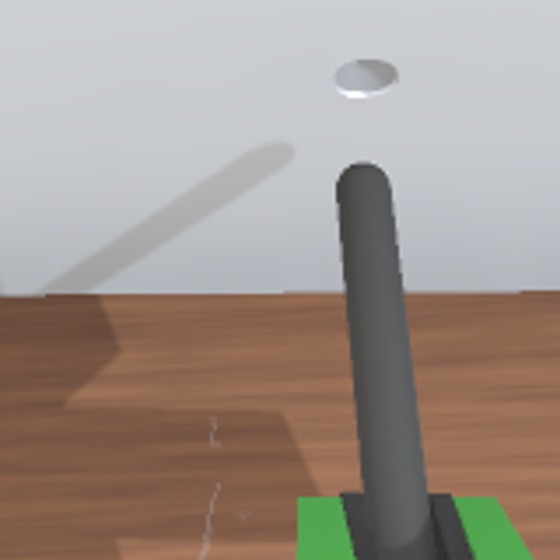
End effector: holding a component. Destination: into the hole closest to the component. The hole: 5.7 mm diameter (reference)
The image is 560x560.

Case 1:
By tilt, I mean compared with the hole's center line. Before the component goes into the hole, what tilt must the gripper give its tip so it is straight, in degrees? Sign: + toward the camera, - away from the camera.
+4°
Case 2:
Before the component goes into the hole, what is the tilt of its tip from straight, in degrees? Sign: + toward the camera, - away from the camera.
-4°
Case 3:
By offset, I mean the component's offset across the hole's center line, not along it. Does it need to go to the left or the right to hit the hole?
right
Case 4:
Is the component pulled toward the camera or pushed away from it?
pushed
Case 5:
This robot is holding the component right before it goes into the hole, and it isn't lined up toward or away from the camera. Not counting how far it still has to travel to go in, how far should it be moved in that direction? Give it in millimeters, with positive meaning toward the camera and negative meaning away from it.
+3.3 mm
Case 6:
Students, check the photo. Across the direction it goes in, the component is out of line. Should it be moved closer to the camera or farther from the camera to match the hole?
Closer
